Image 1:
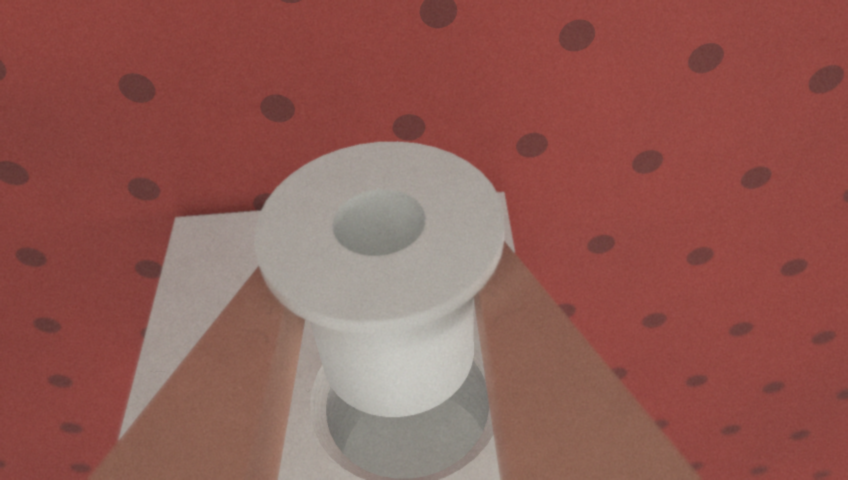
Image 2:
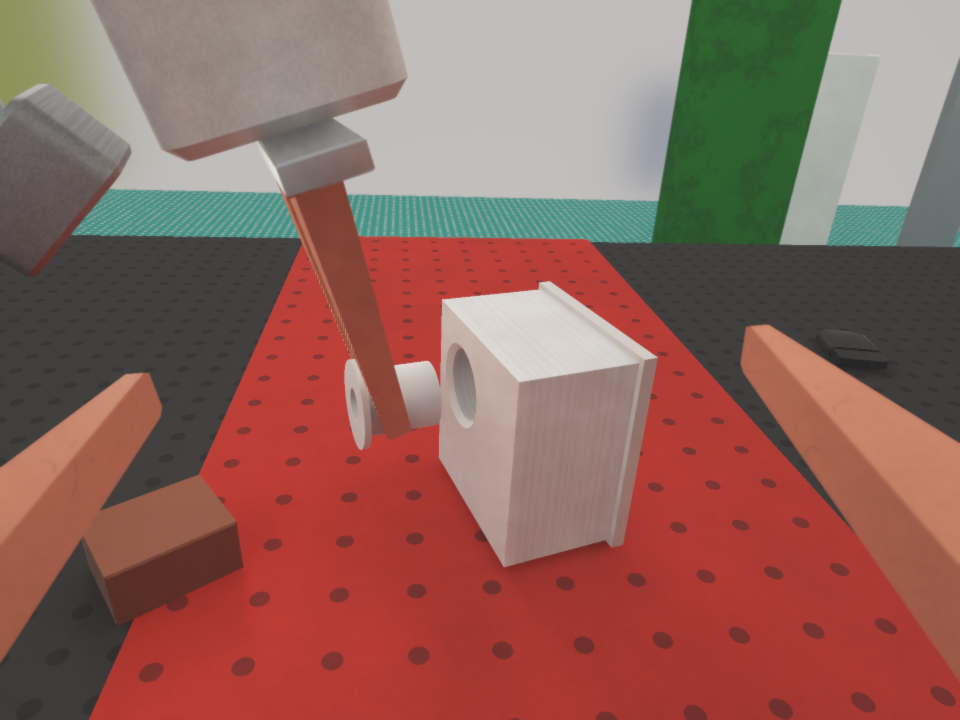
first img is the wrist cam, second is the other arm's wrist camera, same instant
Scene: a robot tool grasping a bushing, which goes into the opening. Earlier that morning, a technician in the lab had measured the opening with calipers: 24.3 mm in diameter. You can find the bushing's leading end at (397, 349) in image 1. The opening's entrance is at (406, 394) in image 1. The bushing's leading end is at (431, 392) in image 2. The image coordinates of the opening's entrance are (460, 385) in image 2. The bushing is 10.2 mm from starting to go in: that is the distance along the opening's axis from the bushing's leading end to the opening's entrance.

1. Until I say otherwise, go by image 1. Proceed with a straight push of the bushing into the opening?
Yes. It's lined up and straight, so guide it straight in.
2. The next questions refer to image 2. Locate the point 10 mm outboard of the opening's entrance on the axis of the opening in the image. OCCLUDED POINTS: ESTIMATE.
(431, 390)
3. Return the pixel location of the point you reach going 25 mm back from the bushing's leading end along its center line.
(354, 404)
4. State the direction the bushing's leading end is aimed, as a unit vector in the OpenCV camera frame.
[0.92, -0.13, 0.36]
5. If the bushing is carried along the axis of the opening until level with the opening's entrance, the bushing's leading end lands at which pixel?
(460, 388)
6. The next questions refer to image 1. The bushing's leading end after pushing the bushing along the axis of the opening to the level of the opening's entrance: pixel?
(403, 389)
